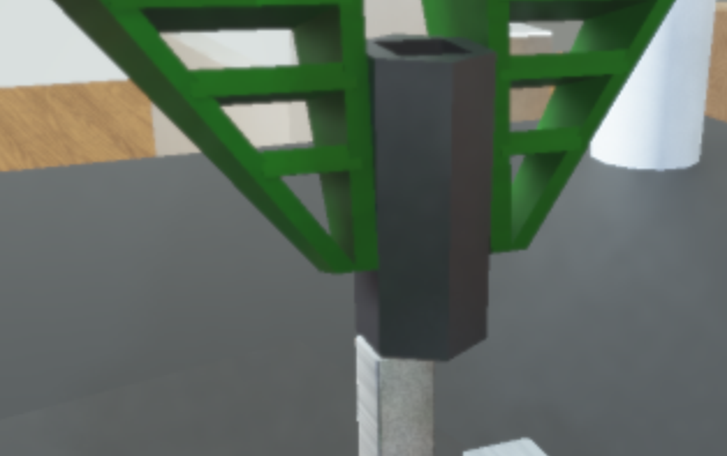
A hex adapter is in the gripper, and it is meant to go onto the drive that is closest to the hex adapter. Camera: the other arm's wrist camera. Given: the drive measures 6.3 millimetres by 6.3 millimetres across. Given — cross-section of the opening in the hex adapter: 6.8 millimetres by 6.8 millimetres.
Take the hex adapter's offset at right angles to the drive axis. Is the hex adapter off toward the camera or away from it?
toward
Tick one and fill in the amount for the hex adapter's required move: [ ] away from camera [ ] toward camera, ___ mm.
Away from camera, 3.7 mm
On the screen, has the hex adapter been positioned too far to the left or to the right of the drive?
It has been positioned too far to the right.
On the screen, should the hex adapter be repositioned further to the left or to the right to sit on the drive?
It should be repositioned further to the left.
